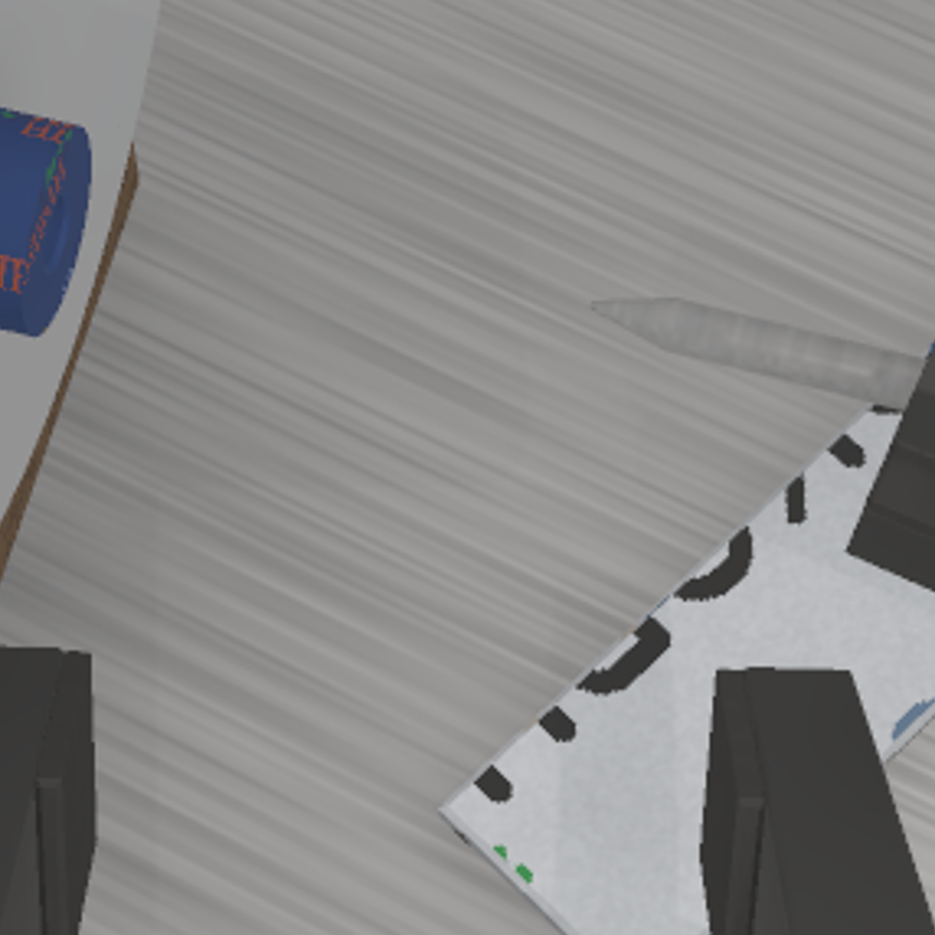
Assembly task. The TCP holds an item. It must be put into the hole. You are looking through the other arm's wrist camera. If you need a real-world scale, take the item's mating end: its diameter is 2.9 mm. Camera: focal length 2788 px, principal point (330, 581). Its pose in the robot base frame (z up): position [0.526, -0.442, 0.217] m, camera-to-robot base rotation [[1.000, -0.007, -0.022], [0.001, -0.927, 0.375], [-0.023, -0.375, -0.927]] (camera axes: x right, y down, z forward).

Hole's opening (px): (57, 232)
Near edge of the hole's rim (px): (48, 230)
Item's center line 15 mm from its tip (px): (868, 373)
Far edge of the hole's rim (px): (66, 234)
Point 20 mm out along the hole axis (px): (414, 317)
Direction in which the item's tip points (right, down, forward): [-0.96, -0.26, 0.15]
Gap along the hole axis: 28.9 mm
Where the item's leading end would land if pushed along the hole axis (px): (74, 183)
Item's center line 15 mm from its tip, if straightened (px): (868, 369)
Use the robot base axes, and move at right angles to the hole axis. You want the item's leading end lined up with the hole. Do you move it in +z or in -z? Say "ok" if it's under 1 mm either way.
ok
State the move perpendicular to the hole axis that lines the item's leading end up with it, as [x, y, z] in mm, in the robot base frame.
[-0.8, -2.9, -0.2]
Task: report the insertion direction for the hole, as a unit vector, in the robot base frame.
[-0.96, 0.27, 0.00]
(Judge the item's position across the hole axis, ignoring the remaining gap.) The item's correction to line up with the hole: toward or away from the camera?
Toward
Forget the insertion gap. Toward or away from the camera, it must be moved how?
Toward the camera
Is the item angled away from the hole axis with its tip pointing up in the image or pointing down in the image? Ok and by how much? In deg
Up, 1°
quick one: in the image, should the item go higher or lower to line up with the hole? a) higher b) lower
b
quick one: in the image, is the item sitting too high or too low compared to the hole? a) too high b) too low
a
